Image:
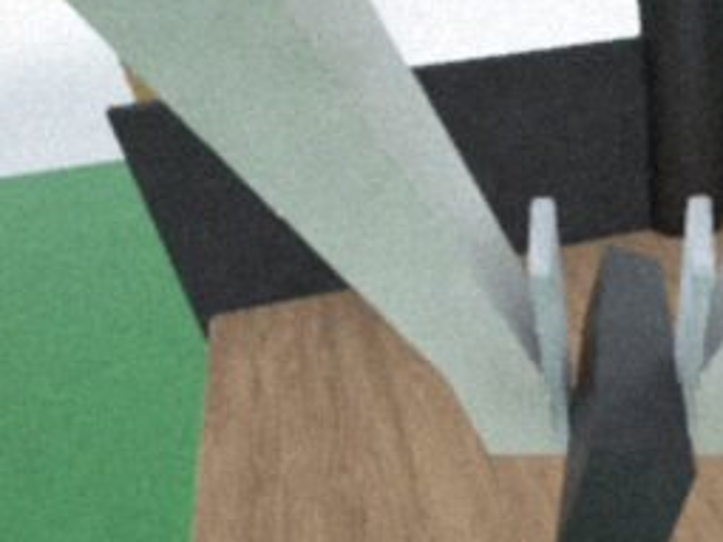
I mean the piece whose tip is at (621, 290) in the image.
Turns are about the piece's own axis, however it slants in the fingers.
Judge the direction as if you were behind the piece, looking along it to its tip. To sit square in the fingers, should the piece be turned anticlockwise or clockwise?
anticlockwise
